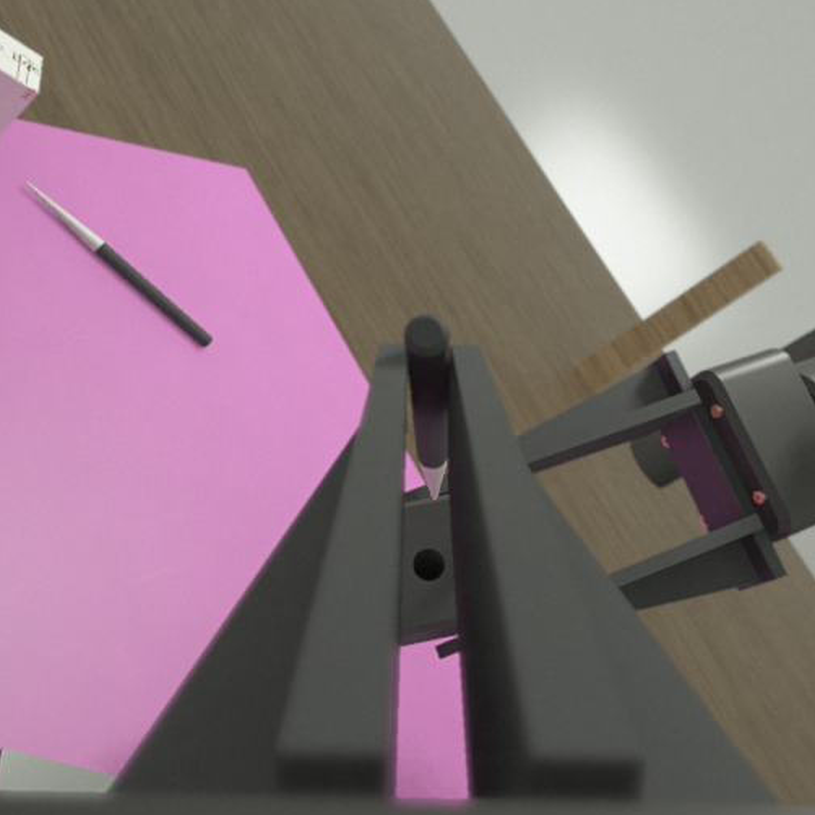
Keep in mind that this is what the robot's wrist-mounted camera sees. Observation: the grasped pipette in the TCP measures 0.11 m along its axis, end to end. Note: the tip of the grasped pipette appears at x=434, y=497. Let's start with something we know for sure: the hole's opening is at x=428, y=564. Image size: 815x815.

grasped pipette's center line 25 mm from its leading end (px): x=433, y=473
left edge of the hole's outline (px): x=412, y=564
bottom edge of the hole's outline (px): x=428, y=581
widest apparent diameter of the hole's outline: 33 px
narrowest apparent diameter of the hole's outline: 32 px
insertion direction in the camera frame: [-0.01, 0.36, 0.93]
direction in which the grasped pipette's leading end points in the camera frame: [0.03, 0.36, 0.93]
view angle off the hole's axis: 9°
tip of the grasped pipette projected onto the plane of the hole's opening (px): x=429, y=541
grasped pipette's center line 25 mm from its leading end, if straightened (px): x=437, y=473

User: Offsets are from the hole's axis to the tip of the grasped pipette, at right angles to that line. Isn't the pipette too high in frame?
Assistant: Yes

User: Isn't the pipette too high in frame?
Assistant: Yes

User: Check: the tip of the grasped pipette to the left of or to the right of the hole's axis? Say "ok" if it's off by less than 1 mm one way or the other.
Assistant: ok

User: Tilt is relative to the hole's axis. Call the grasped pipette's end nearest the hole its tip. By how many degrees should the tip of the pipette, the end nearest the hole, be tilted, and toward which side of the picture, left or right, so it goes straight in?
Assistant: 2° to the left

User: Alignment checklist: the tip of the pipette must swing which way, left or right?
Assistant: left

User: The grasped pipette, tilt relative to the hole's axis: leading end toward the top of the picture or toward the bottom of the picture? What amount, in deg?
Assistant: 0°
